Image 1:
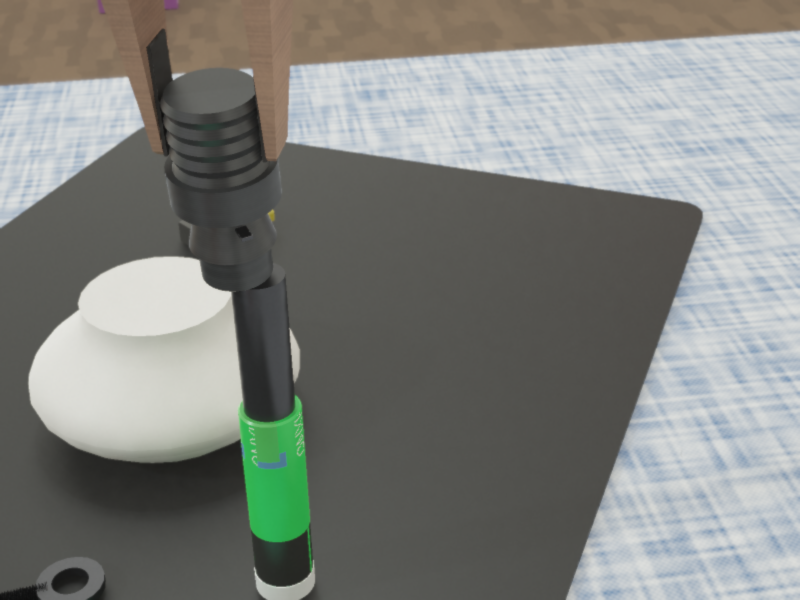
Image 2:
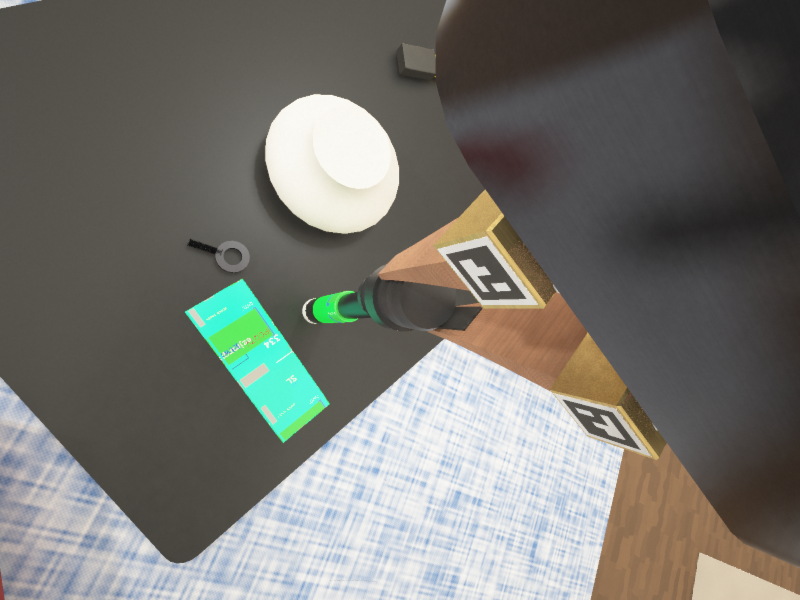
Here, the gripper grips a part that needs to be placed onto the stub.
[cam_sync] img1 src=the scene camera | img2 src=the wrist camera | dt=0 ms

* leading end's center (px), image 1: (237, 270)
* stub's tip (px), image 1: (257, 275)
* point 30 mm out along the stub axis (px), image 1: (248, 175)
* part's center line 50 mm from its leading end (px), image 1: (213, 109)
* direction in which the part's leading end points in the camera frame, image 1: [0.04, 0.78, 0.63]
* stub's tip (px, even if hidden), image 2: (382, 301)
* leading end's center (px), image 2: (376, 295)
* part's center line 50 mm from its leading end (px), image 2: (422, 297)
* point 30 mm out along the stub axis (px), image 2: (413, 297)
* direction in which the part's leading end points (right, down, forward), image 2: [-0.40, -0.02, 0.91]
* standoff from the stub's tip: 2 mm
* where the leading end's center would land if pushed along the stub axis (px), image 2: (374, 295)
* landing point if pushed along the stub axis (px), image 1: (238, 275)
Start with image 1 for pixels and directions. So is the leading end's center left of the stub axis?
yes
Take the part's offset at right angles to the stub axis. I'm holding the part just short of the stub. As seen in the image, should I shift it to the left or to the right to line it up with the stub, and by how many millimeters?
To the right, 5 mm
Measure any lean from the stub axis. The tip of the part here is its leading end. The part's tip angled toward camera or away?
away
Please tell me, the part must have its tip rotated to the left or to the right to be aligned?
To the left.
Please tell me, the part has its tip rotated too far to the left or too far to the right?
Too far to the right.
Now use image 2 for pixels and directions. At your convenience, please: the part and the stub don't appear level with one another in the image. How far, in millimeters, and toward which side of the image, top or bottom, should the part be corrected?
Toward the bottom, 4 mm
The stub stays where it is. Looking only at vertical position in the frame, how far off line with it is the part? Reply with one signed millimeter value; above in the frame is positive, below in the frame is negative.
+4 mm
